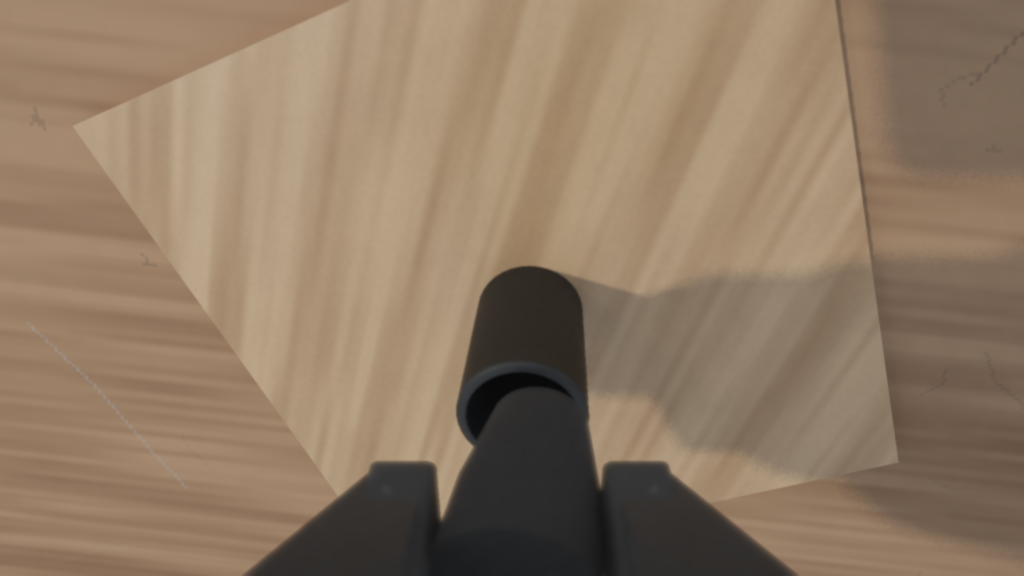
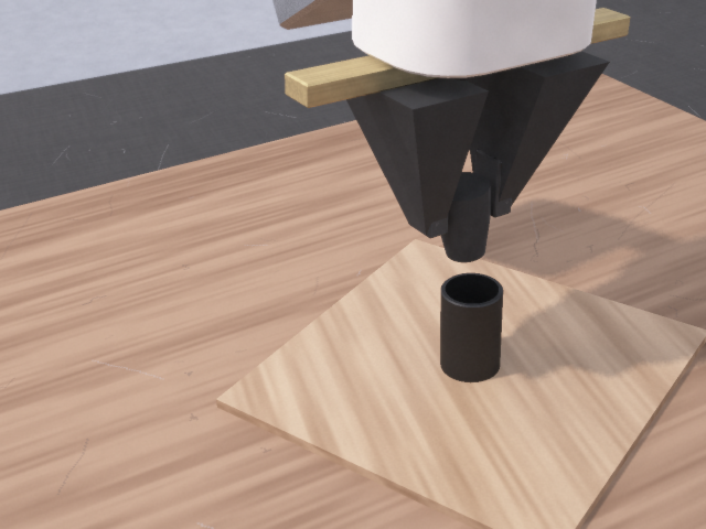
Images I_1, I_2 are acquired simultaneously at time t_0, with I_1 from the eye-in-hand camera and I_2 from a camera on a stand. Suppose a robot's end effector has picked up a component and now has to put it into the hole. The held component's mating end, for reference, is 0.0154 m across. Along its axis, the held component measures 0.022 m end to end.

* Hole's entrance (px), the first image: (522, 418)
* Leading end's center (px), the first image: (540, 426)
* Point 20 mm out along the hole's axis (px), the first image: (513, 538)
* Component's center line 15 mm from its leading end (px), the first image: (523, 526)
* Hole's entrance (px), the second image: (471, 288)
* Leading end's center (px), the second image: (465, 251)
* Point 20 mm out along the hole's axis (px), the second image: (473, 230)
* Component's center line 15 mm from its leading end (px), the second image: (462, 208)
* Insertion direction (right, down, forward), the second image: [0.04, 0.85, 0.53]
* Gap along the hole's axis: 9 mm
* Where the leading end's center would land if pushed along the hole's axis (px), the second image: (465, 276)
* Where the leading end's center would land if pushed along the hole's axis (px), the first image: (541, 381)
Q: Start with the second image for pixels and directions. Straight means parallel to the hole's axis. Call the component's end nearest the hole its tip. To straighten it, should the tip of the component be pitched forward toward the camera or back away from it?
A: The tip should be pitched forward toward the camera.
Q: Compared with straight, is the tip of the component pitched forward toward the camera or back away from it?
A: The tip is pitched back away from the camera.
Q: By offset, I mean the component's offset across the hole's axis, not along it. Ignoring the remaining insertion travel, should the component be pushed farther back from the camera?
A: No.
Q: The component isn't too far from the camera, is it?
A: Yes, it is.
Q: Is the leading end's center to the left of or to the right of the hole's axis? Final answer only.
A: Left
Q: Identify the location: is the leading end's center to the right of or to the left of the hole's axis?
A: Left
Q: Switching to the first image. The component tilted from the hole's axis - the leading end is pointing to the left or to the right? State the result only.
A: Right
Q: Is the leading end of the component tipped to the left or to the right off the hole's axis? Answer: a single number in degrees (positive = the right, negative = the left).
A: 5
